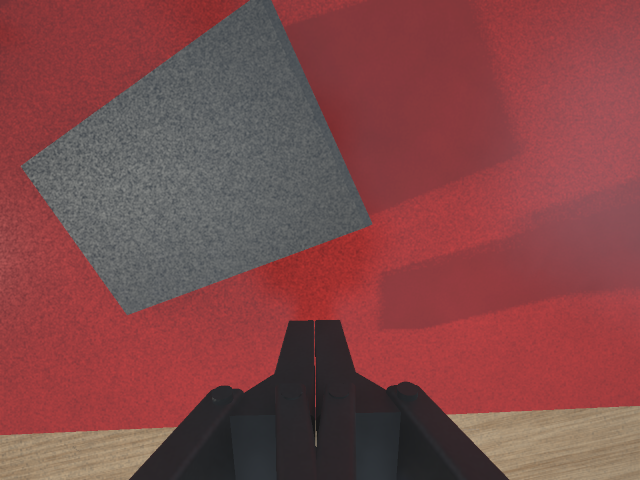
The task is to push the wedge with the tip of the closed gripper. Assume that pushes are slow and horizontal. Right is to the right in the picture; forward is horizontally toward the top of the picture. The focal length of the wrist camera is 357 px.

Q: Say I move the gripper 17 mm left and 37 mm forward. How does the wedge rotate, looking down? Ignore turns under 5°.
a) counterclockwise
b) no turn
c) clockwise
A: b

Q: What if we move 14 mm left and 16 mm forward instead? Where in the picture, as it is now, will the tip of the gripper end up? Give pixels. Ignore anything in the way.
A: (269, 308)

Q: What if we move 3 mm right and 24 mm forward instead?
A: (323, 283)

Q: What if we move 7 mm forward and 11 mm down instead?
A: (314, 315)

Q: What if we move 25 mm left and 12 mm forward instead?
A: (234, 320)

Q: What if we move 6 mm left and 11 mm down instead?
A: (298, 333)
